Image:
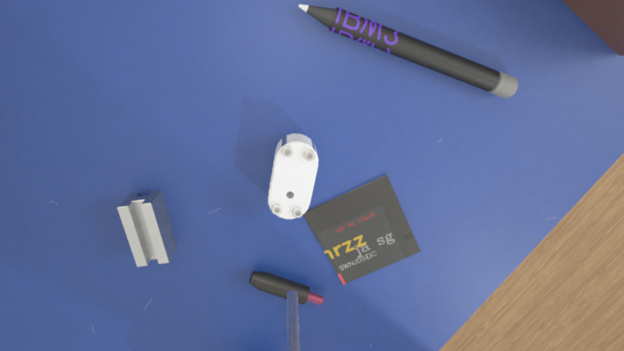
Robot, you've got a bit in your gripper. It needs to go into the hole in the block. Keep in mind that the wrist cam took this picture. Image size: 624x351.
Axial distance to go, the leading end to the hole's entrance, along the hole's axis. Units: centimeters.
7.72 cm
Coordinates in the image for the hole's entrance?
(290, 195)
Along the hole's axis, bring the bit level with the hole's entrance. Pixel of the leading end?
(290, 195)
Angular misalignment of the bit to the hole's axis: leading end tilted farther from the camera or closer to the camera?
Closer
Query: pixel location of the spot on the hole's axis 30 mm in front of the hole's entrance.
(290, 223)
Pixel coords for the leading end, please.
(292, 293)
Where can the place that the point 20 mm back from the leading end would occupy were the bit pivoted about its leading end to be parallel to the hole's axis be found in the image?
(292, 340)
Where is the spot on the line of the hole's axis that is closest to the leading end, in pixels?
(291, 293)
